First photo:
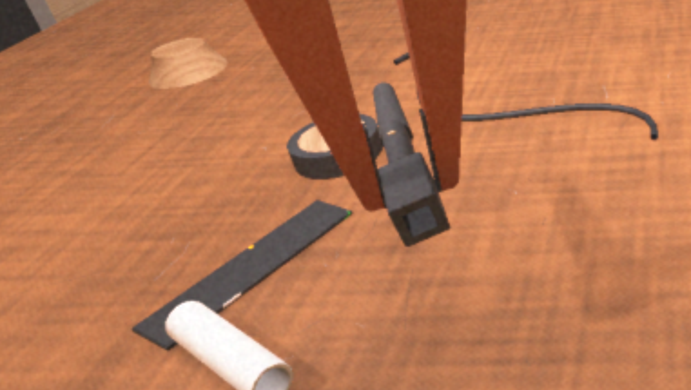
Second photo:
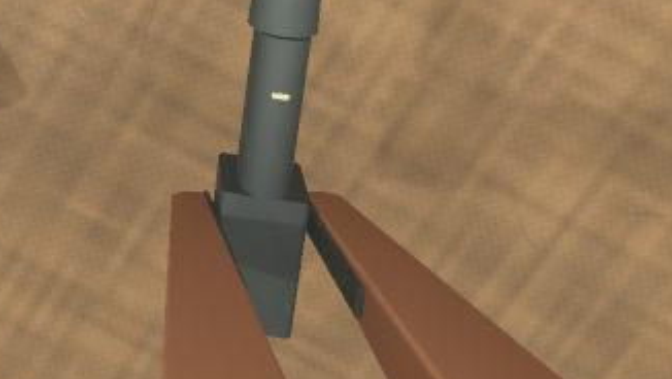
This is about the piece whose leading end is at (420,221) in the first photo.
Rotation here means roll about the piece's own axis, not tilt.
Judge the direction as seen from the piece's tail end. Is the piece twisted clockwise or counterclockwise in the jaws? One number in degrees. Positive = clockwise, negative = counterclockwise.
10
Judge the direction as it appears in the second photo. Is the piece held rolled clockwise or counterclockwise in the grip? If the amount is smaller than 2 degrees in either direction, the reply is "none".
Clockwise
